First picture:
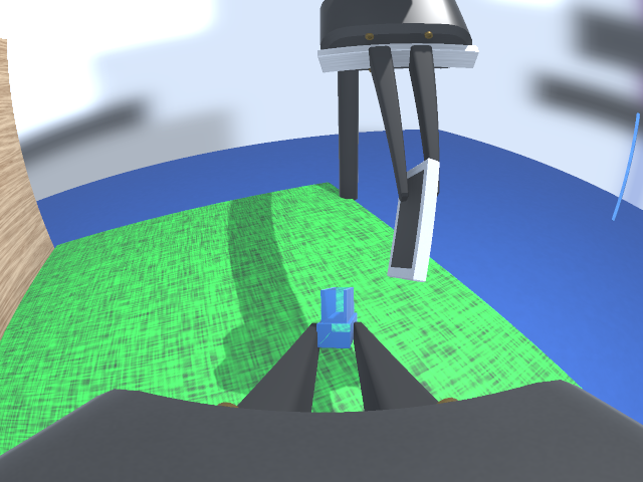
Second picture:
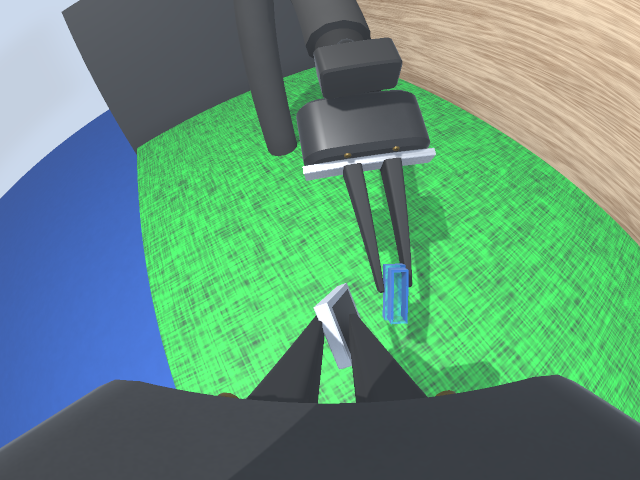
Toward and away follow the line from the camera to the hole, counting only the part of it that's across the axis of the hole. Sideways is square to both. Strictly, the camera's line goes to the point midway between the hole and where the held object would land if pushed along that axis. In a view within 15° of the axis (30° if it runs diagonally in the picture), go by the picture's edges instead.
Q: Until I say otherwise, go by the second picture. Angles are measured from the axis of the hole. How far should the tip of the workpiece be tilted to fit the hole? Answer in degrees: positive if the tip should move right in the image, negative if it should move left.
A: -9°
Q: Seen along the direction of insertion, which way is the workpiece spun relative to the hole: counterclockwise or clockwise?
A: It's spun counterclockwise.
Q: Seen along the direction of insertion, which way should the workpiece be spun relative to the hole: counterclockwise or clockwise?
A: It should be spun clockwise.
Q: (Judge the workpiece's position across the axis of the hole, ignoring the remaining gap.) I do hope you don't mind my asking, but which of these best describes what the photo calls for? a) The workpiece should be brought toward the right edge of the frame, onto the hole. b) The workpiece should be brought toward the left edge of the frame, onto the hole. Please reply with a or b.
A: a
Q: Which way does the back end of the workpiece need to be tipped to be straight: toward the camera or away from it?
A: The back end needs to be tipped away from the camera.
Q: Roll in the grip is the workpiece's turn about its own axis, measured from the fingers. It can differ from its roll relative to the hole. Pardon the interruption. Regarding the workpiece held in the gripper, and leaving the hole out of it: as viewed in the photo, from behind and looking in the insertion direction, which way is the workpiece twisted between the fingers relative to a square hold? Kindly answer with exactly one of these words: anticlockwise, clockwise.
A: anticlockwise
